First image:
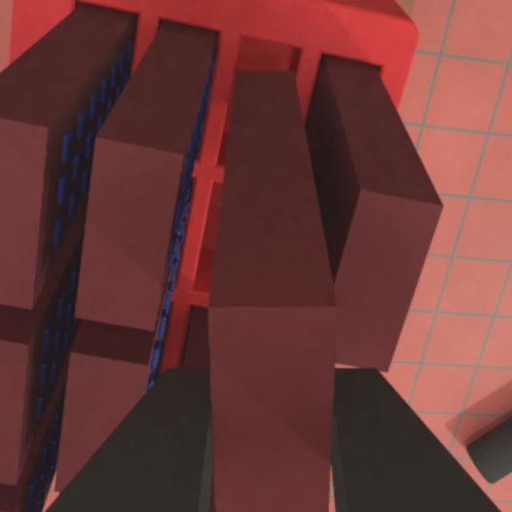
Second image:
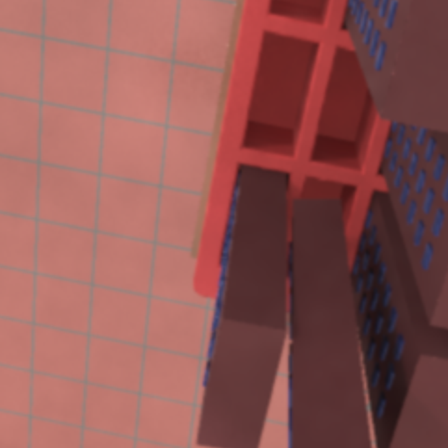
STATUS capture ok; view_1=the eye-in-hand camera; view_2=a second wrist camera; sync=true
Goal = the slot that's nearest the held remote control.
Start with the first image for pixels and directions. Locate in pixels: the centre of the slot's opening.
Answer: x=258, y=109

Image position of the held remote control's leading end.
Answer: x=265, y=137

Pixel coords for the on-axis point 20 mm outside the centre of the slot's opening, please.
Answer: x=257, y=133

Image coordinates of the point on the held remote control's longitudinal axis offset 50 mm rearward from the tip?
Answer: x=267, y=214

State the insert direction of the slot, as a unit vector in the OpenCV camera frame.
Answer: [0.00, -0.46, 0.89]

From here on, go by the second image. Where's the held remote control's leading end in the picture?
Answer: x=315, y=250

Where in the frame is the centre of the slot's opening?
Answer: x=319, y=233

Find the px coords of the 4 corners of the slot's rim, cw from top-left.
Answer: x=307, y=177, x=357, y=187, x=331, y=286, x=283, y=277

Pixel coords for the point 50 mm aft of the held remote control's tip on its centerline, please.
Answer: x=320, y=349

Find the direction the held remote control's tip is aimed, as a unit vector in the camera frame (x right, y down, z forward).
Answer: [0.01, -0.45, 0.89]

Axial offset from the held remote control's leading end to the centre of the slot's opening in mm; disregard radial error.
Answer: 16 mm

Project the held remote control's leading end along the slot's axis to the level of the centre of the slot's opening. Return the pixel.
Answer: x=313, y=226

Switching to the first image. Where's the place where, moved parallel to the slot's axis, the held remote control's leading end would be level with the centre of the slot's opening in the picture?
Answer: x=265, y=117

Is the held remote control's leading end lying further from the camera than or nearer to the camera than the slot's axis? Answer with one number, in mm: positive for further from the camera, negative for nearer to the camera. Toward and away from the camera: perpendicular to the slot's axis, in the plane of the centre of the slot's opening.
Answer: 2

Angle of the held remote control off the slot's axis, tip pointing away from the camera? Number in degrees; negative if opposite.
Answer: 2

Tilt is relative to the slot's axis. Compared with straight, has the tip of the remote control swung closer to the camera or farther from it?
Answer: farther

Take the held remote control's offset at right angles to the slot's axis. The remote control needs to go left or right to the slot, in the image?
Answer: Left

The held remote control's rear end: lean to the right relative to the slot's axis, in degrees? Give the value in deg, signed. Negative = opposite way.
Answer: 0

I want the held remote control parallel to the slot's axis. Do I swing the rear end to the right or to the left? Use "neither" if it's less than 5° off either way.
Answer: neither

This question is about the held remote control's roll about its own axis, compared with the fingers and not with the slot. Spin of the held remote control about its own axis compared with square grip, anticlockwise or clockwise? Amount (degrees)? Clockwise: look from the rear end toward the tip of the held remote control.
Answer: 0°

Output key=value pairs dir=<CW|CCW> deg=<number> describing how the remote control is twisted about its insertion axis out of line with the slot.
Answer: dir=CCW deg=12

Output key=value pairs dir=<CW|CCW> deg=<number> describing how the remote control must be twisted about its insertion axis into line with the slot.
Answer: dir=CW deg=12
